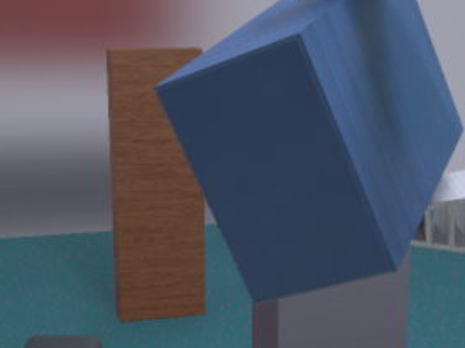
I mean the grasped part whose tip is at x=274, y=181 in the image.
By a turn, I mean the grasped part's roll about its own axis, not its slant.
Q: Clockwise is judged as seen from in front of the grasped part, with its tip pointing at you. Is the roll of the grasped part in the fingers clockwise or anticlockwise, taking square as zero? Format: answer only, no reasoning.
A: Anticlockwise

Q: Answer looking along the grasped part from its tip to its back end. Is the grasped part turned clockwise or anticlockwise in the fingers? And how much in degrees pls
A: Anticlockwise, 19 deg
